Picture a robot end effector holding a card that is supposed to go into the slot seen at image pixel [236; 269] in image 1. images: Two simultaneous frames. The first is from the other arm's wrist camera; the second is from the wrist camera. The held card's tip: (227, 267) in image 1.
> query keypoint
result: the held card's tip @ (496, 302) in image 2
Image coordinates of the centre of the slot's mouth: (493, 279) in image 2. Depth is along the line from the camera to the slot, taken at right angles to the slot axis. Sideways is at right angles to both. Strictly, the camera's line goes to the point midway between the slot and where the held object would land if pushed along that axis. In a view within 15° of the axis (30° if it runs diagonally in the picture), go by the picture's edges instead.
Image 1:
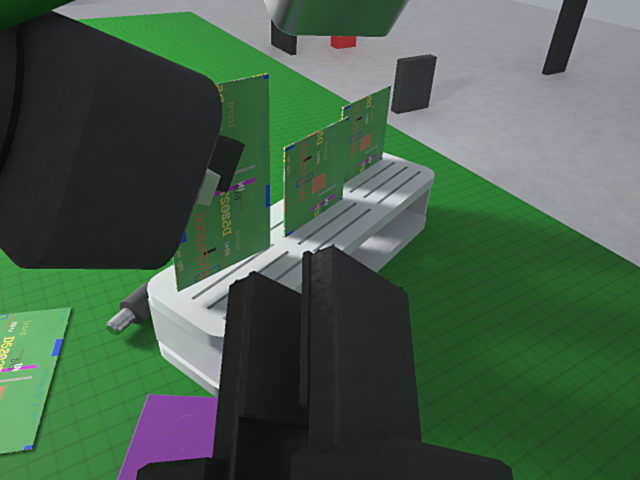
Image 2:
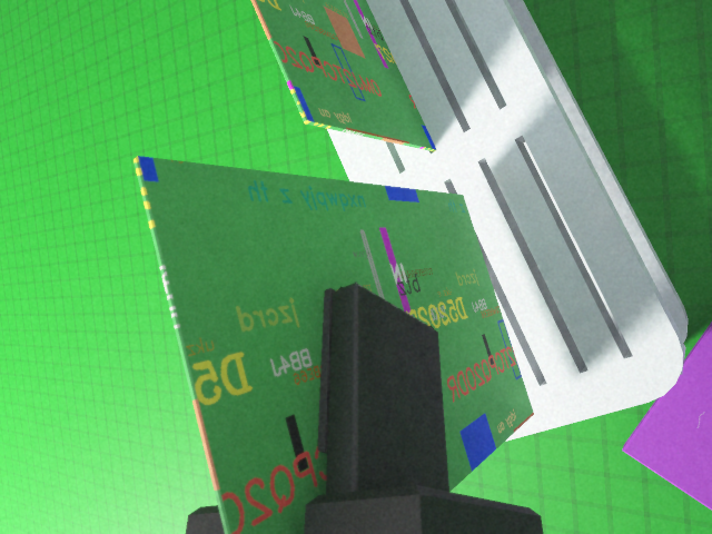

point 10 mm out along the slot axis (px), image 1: (234, 253)
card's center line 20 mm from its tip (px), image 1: (224, 231)
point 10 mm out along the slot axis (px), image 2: (479, 284)
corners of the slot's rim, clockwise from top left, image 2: (444, 183), (450, 179), (546, 382), (538, 384)
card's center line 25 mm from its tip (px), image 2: (449, 316)
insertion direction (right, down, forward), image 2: [0.53, -0.09, 0.84]
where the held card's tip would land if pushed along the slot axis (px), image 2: (502, 299)
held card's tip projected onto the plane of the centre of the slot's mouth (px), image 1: (227, 274)

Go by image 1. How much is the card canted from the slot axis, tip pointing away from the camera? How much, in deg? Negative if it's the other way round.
-3

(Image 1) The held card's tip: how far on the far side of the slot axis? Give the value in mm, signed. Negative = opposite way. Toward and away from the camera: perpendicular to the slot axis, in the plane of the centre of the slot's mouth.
-3

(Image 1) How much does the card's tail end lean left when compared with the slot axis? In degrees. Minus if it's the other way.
-1

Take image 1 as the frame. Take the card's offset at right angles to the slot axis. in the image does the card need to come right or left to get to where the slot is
right

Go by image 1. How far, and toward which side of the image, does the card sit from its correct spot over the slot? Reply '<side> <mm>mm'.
left 4mm

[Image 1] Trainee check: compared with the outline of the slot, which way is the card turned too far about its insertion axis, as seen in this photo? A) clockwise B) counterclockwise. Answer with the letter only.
A

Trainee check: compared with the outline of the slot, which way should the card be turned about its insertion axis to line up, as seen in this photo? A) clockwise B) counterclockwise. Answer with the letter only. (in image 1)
B
